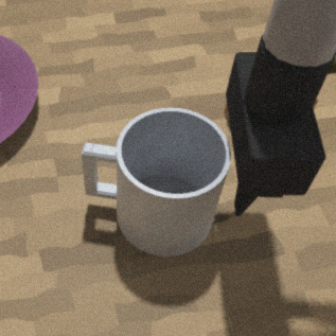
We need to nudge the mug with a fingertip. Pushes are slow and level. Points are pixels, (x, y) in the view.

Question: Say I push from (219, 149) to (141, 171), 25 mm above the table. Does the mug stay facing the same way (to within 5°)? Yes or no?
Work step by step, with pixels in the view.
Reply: In the view, it goes mostly left.
The center of mass is at (160, 188). Projected to the push's height, it's at (159, 197).
The push's line passes above the center of mass.
Pushing left, above the center of mass, turns it counterclockwise.
Answer: No
